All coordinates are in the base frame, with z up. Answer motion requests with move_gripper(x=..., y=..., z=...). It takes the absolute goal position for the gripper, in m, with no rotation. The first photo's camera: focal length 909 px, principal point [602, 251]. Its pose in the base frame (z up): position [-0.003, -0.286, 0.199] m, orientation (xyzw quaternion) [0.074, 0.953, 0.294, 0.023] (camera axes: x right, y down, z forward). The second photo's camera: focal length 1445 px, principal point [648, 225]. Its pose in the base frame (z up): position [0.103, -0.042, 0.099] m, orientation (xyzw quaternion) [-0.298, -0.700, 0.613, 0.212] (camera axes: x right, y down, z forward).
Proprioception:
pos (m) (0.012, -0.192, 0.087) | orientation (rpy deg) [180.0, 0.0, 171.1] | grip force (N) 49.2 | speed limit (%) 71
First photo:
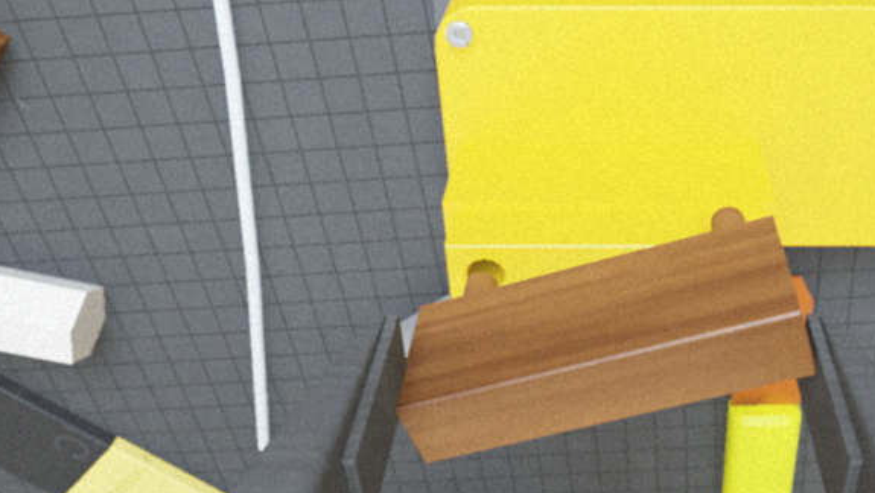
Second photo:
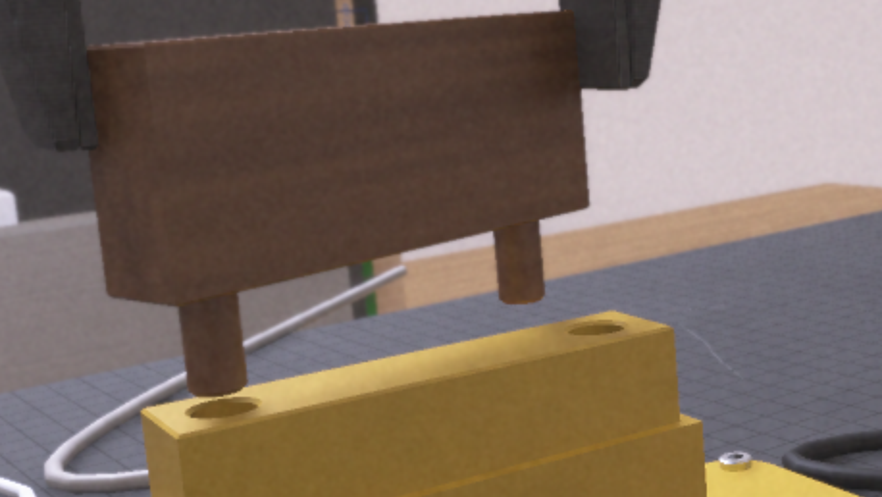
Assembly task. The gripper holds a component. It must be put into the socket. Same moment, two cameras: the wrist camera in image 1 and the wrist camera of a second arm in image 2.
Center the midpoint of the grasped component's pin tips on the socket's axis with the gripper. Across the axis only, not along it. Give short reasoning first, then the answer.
Now at (0.012, -0.192, 0.087)
Move by (0.000, 0.007, 0.000)
x: 0.012 + 0.000 = 0.012
y: -0.192 + 0.007 = -0.185
z: 0.087 + 0.000 = 0.087
So: move_gripper(x=0.012, y=-0.185, z=0.087)
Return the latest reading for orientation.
[180.0, 0.0, 171.1]
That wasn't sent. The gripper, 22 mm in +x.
move_gripper(x=0.034, y=-0.192, z=0.087)
